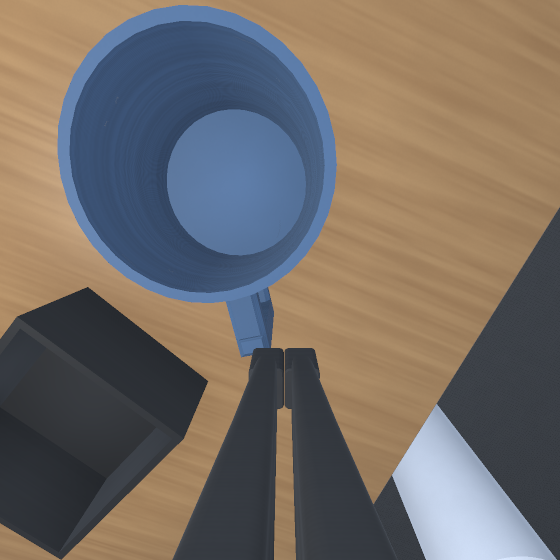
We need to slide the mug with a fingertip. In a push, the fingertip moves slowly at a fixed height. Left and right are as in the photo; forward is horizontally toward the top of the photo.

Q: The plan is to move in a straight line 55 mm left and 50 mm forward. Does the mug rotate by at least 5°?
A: Yes

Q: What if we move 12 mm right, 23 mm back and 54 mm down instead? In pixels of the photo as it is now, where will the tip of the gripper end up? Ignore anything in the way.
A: (304, 351)

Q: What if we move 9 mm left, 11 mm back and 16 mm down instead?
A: (263, 368)

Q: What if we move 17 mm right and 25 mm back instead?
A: (328, 424)

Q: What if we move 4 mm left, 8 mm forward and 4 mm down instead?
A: (274, 341)
